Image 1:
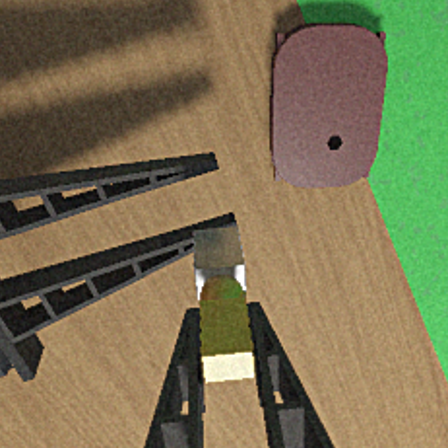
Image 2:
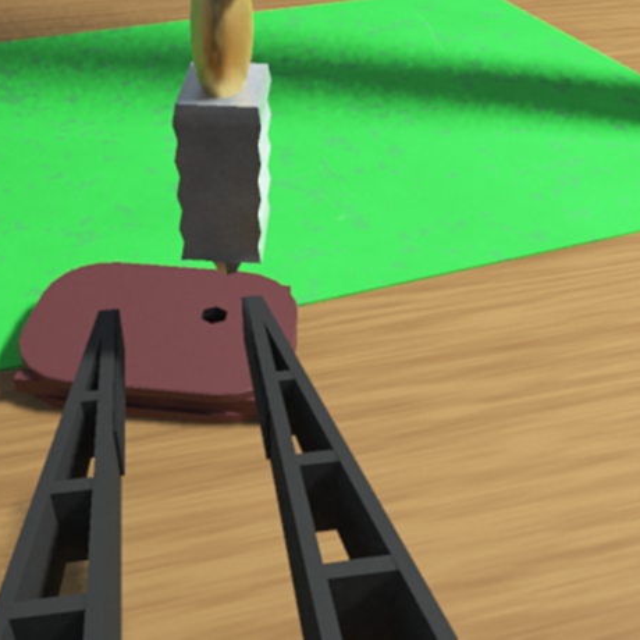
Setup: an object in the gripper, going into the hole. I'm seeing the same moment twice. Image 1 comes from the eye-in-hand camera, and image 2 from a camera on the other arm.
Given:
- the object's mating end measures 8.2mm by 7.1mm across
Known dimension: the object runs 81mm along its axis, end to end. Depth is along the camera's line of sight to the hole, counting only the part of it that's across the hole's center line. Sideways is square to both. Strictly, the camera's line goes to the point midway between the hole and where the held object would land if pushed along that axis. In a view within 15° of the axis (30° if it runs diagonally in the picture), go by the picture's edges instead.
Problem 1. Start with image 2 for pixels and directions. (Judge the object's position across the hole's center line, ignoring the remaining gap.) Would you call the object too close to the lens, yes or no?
Yes
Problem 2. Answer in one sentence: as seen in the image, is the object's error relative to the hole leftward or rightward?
Its error is rightward.
